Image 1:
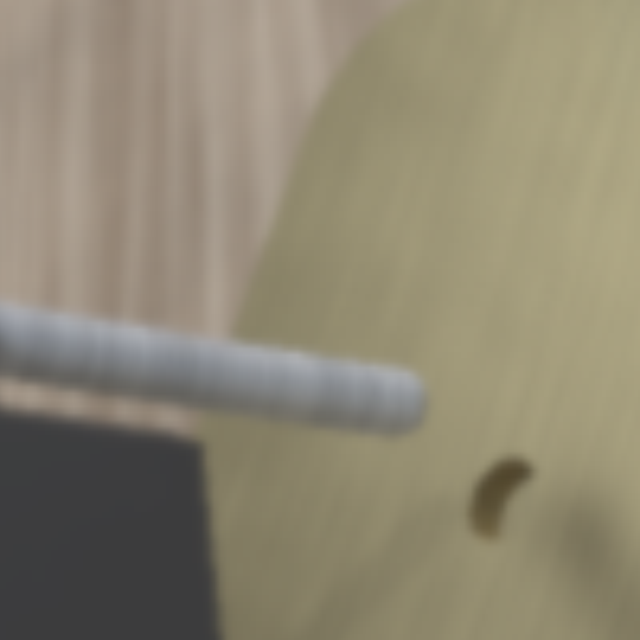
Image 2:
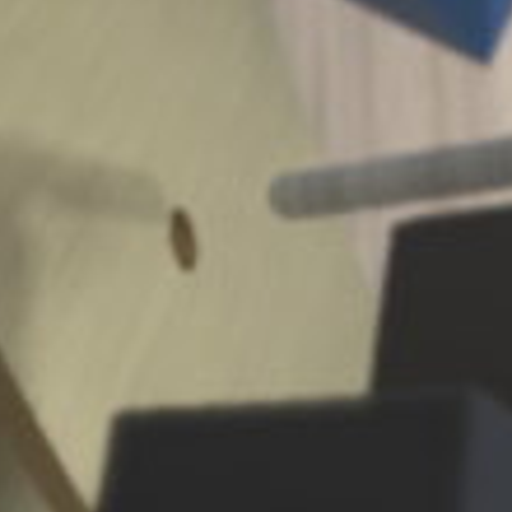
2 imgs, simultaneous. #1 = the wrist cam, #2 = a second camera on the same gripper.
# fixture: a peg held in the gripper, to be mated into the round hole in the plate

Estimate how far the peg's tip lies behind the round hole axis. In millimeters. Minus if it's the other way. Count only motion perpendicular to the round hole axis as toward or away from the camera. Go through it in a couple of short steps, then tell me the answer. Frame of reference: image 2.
Image 2: leading end at (272, 198), round hole at (183, 240)
Image 1: leading end at (421, 407), round hole at (501, 498)
Let g be the gap along the axis, d the offset away from image 2's camera, and s the offset downward in image 2
s ≈ -2.5 mm
In image 2 it looks 9.3 mm out along the axis: 0.92 g + 0.4 d = 9.3
In image 1 it looks -2.9 mm across the axis (down is positive): -0.96 d + 0.27 s = -2.9
Solving: g = 9.1 mm, d = 2.3 mm
Answer: +2.3
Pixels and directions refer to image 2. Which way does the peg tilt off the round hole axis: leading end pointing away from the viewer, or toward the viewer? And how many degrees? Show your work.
If it were straight, the peg would be seen about 70° from end-on
It's seen about 53° from end-on
Its back end leans 70 - 53 = 17° toward the viewer, so its leading end points away from the viewer
Answer: 17° away
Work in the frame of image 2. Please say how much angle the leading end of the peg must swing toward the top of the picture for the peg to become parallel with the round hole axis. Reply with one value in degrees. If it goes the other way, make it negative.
-1
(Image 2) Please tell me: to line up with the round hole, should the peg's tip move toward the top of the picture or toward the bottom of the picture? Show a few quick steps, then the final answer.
Leading end at (272, 198), round hole at (183, 240)
Gap along the axis ≈ 9.1 mm
Pushed straight in, it lands at (187, 213)
Its miss has a component of 25.8 px toward the top of the picture
Scale that way ≈ 10.42 px/mm
Offset = 25.8 / 10.42 = 2.5 mm
Answer: Down
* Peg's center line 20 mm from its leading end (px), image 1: (167, 368)
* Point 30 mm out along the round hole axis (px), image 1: (189, 330)
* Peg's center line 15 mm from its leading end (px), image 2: (402, 179)
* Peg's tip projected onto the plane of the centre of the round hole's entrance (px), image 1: (507, 455)
